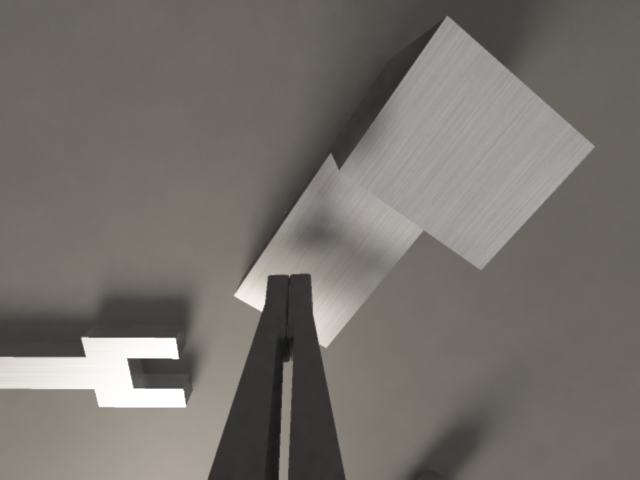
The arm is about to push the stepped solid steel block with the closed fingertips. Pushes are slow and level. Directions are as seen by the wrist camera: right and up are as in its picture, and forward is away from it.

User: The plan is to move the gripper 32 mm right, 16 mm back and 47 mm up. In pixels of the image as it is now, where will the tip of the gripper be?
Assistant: (398, 131)

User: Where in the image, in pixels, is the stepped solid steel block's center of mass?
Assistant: (387, 189)

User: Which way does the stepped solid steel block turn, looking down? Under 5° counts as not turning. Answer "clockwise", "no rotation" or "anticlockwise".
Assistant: clockwise

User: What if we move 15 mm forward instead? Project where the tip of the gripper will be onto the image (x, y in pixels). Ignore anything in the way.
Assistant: (294, 282)

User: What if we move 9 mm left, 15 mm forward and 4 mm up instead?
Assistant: (270, 270)

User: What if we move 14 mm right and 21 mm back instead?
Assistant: (335, 298)

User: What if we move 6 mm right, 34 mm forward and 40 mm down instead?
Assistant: (312, 369)
